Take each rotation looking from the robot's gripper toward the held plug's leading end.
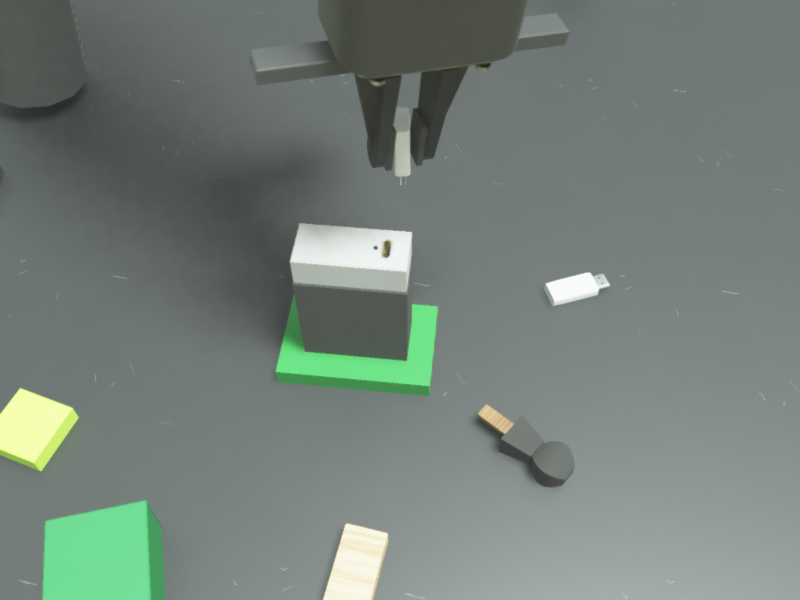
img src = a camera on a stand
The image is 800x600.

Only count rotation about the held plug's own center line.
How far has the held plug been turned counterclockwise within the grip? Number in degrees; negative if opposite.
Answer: -18
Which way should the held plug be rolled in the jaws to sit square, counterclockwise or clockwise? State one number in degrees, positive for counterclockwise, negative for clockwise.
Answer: 18
